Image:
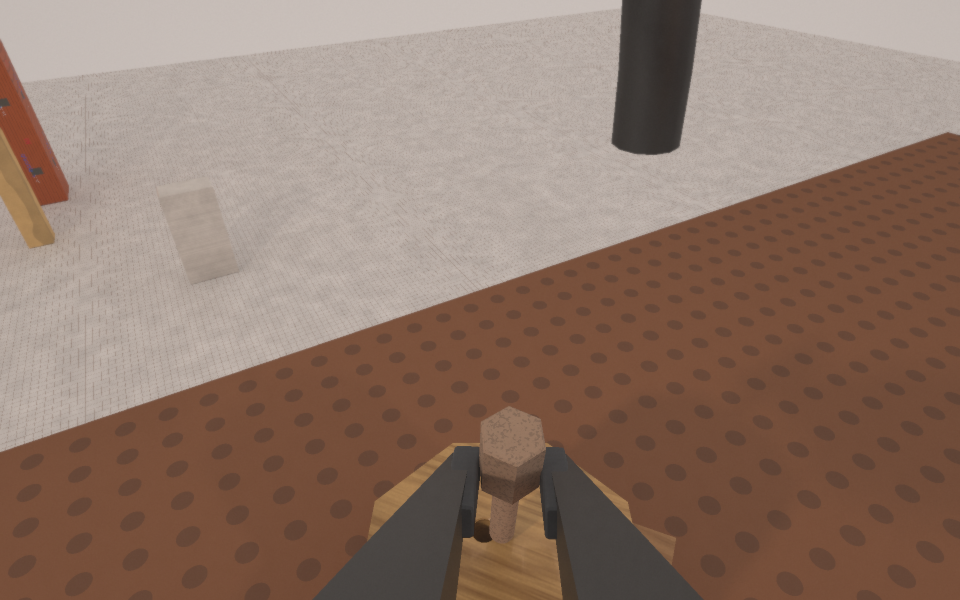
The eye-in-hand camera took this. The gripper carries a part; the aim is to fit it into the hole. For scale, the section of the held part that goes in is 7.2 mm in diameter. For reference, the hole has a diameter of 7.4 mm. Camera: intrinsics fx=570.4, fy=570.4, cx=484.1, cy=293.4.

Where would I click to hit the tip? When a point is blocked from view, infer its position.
(501, 532)
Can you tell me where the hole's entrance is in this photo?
(484, 530)
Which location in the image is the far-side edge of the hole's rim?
(484, 518)
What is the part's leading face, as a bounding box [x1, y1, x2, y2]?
[492, 523, 510, 541]
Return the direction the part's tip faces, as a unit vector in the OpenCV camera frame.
[-0.03, 0.73, 0.68]
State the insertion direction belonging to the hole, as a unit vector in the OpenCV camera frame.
[0.01, 0.82, 0.58]
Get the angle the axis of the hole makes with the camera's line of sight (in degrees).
32°
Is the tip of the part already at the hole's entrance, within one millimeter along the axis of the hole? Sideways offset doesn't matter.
yes
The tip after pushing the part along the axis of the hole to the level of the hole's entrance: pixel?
(501, 533)
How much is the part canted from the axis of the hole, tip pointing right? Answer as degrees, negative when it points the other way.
-3
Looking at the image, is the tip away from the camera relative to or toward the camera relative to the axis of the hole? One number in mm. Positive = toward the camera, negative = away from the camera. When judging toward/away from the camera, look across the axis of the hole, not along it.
1.1
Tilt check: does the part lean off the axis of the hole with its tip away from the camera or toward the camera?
away
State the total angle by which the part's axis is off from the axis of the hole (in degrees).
8°
